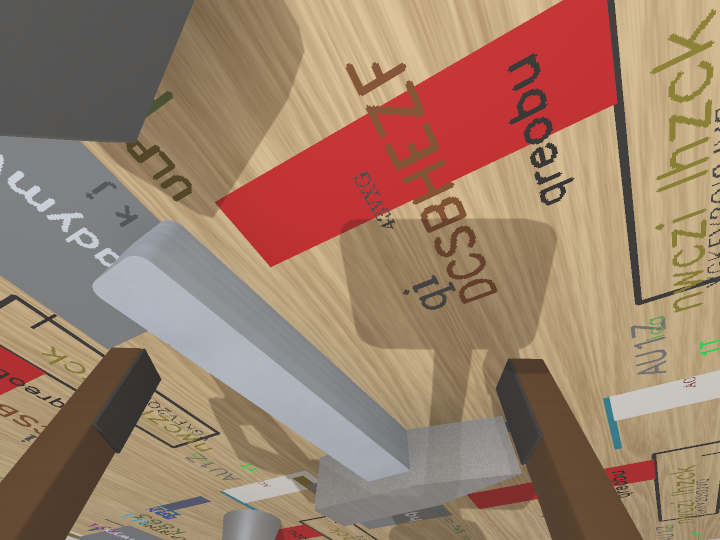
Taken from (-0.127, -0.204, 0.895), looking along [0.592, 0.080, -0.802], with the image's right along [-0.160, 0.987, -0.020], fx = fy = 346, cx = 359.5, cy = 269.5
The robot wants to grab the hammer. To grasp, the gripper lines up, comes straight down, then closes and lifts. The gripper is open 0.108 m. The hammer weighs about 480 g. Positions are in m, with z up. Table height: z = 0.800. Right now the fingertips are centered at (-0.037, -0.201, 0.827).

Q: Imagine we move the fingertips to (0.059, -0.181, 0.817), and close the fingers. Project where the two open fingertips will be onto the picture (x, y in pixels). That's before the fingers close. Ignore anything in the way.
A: (242, 471) and (456, 477)

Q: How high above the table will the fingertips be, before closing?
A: 0.017 m

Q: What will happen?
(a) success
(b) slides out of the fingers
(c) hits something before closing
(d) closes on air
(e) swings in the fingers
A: c

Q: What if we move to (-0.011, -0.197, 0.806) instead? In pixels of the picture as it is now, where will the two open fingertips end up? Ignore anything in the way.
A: (203, 362) and (468, 369)
